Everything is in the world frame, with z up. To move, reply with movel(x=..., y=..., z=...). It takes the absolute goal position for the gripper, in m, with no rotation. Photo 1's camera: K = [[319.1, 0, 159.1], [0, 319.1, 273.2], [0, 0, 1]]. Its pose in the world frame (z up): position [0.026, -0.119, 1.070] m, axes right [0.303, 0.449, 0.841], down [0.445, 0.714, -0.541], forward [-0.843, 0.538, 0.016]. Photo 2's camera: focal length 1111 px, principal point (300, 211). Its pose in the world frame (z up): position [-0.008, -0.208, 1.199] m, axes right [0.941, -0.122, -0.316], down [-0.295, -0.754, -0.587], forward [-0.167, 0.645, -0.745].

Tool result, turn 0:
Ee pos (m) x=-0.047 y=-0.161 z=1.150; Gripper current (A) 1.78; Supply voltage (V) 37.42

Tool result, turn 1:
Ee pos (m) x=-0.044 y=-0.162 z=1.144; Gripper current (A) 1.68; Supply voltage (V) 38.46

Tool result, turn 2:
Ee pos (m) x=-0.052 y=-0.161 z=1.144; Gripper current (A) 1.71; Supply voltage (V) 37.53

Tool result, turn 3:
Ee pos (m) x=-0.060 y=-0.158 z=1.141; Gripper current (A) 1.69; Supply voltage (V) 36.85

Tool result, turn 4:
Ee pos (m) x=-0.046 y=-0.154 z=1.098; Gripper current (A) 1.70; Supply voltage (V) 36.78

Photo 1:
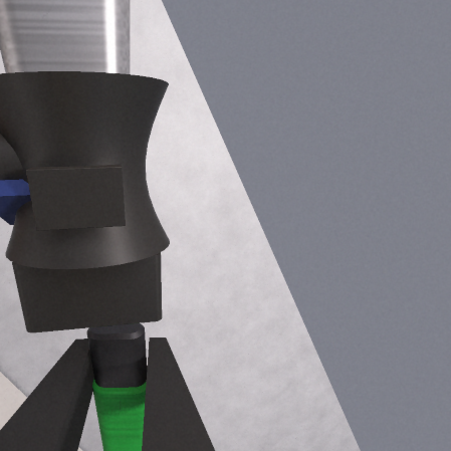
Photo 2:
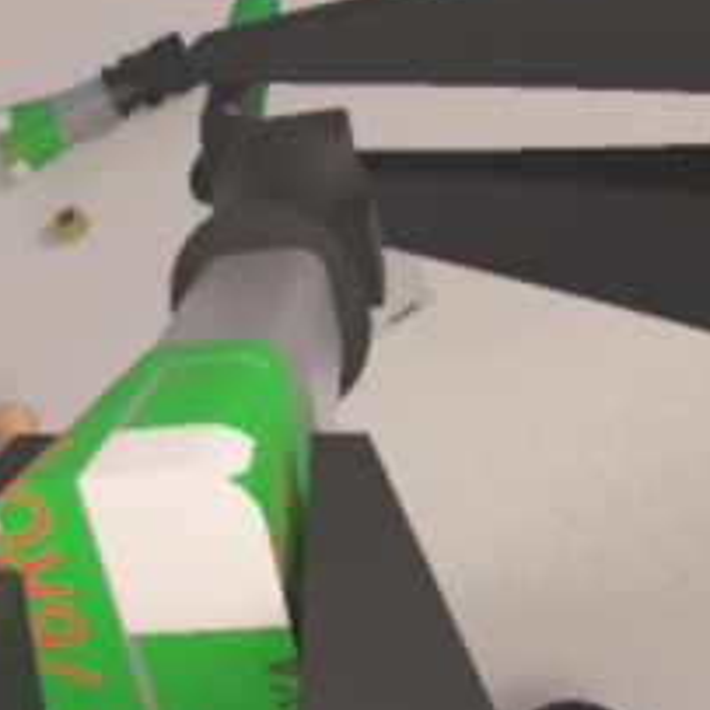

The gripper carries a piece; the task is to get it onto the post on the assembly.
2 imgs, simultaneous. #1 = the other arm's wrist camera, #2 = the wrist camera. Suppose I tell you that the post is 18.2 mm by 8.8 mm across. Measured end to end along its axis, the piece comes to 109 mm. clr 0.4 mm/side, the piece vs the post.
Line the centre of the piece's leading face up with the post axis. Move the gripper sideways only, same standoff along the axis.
movel(x=-0.062, y=-0.152, z=1.103)
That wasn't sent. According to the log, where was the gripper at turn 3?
x=-0.060 y=-0.158 z=1.141
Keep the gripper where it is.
movel(x=-0.046, y=-0.154, z=1.098)
